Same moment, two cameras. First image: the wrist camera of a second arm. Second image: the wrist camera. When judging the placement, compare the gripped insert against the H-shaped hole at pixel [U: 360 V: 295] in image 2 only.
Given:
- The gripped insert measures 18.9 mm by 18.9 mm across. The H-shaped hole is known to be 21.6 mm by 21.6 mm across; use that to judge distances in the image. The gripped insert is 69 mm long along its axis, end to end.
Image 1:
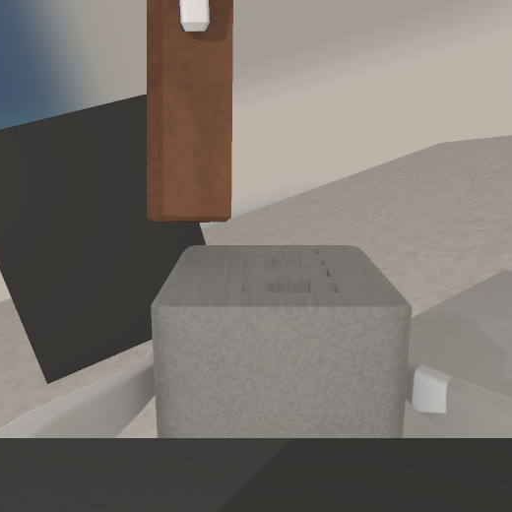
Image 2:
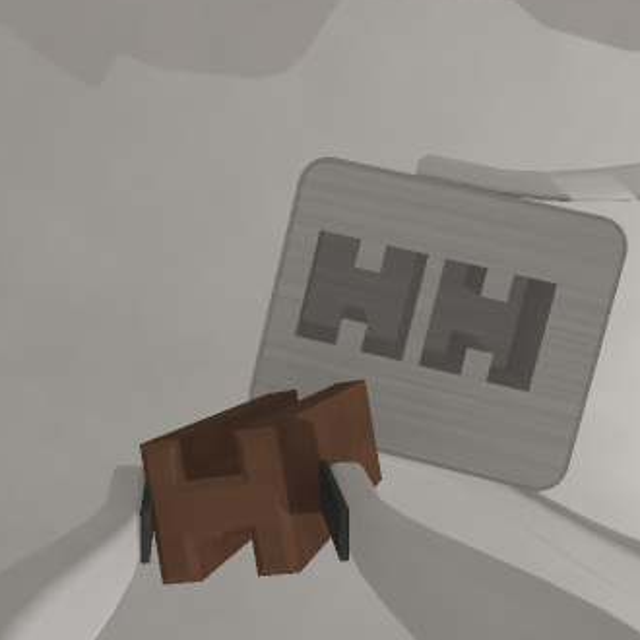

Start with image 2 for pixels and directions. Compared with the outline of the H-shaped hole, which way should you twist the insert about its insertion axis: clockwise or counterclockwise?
Twist it clockwise.
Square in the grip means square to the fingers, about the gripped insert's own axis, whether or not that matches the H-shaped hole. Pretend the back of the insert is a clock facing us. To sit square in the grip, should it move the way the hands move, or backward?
It should move the way the hands move, 9°.
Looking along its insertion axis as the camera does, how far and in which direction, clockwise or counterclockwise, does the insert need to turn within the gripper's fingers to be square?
It needs to turn 9° clockwise in the fingers.
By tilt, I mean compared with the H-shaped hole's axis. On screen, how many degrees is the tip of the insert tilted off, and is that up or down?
3°, down
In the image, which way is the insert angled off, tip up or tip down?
Tip down
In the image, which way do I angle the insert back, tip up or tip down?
Tip up
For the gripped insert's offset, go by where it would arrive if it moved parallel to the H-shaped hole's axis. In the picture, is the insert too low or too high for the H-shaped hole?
It's too low in the picture.
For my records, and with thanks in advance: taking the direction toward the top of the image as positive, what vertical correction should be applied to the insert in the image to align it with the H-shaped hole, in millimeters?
+26 mm
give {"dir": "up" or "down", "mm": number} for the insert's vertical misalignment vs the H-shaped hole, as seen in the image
{"dir": "down", "mm": 26}
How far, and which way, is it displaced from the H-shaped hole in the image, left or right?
6 mm left
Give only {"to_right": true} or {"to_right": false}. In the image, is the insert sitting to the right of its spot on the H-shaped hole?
{"to_right": false}
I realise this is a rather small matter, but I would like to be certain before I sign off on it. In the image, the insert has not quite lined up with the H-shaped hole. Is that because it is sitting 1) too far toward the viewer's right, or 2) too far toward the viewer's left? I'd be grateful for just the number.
2
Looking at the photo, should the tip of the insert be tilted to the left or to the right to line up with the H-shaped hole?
To the left.
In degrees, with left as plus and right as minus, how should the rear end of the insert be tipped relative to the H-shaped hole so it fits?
-10°
